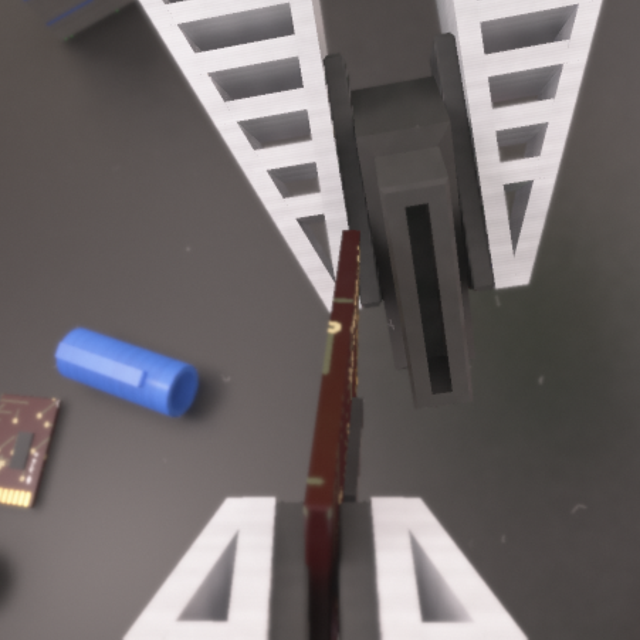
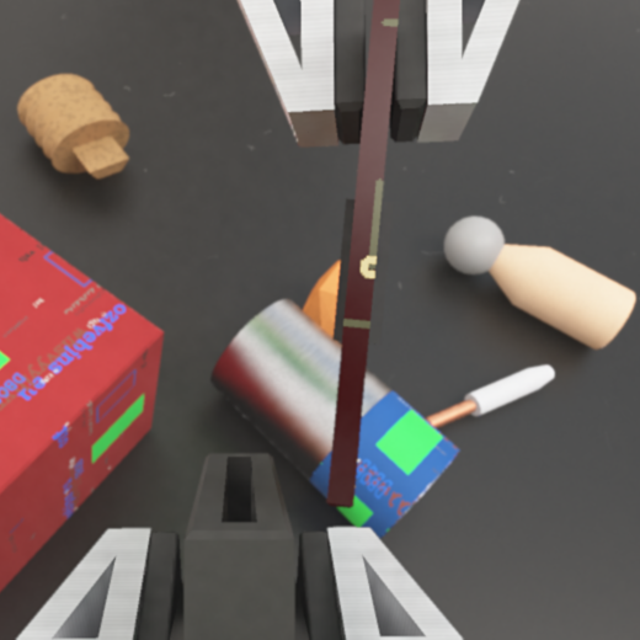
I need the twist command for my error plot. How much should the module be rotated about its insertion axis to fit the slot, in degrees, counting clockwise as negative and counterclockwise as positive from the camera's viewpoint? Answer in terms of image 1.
10°
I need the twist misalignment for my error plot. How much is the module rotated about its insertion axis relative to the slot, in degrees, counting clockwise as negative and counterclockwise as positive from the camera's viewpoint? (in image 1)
-10°
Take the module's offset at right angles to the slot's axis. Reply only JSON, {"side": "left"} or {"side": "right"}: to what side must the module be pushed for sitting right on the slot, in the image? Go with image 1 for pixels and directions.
{"side": "right"}
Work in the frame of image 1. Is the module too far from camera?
Yes
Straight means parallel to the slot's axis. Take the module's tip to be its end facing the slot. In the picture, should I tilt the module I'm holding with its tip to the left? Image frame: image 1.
Yes
